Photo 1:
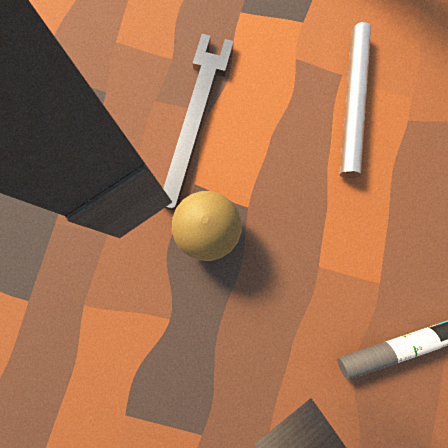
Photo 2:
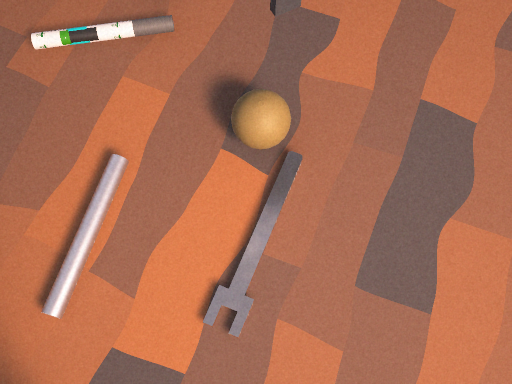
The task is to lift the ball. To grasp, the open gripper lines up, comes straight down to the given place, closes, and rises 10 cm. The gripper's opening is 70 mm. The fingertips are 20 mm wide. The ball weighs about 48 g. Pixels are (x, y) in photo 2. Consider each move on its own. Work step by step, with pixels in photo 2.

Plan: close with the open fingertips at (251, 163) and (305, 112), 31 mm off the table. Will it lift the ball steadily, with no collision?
Way in: clear.
The fingers overlap it by 17 mm from their tips.
They meet a corner or a slope.
That's too steep for friction to hold.
Answer: No.

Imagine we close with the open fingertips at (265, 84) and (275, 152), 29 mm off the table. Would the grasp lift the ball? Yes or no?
Way in: clear.
The fingers overlap it by 25 mm from their tips.
Width at the pads: 52 mm
Once gripped, the pads press on it about 10° from head-on.
Weight: about 48 g
Center of mass: (261, 119), 8 mm horizontally from the middle of where it's gripped
The pads can hold that.
Answer: Yes

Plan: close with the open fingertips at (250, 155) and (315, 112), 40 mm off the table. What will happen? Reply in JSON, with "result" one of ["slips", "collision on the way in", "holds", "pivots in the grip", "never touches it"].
Way in: clear.
The fingers overlap it by 5 mm from their tips.
They meet a corner or a slope.
That's too steep for friction to hold.
Answer: {"result": "slips"}

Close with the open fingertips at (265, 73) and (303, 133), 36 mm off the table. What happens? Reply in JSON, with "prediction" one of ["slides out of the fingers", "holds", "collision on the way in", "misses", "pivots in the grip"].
Way in: clear.
The fingers overlap it by 14 mm from their tips.
They meet a corner or a slope.
That's too steep for friction to hold.
Answer: {"prediction": "slides out of the fingers"}
